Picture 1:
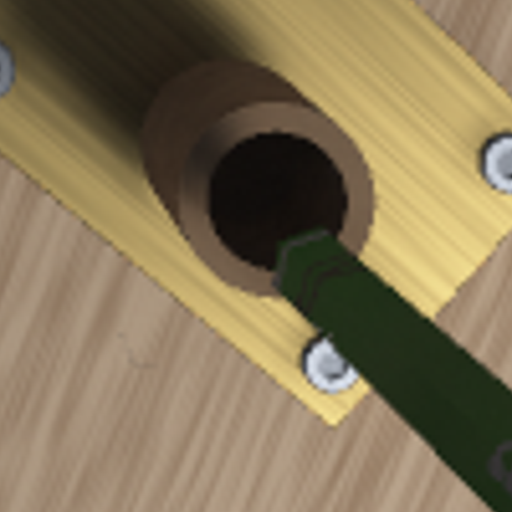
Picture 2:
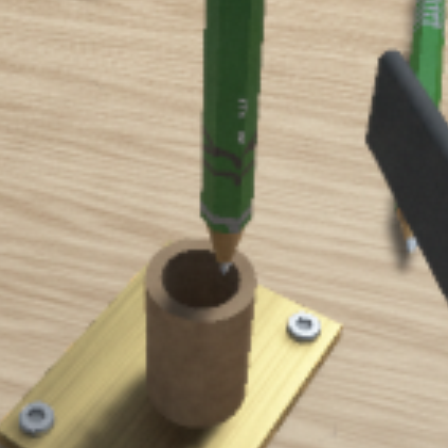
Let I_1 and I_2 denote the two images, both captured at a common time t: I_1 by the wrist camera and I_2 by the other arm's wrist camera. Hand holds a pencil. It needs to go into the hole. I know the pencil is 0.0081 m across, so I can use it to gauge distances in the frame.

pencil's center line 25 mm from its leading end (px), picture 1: (346, 301)
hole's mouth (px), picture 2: (200, 278)
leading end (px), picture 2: (223, 272)
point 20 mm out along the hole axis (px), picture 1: (316, 246)

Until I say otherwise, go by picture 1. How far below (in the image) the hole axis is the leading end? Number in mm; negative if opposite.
4.0

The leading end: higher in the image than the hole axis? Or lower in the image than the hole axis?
lower
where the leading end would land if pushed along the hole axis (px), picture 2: (223, 272)

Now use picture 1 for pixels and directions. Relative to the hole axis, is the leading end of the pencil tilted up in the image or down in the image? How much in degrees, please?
0°

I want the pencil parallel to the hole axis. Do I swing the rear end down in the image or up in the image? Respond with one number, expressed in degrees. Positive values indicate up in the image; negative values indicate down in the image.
0
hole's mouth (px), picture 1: (278, 202)

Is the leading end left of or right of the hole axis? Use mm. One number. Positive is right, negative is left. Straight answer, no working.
0.3
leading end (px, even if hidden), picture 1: (286, 244)
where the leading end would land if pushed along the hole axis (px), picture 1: (285, 244)
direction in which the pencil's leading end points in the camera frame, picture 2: [0.07, 0.80, 0.59]
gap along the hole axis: 0.2 mm

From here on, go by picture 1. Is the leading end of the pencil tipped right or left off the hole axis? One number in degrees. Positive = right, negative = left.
-2
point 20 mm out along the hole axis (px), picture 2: (204, 187)
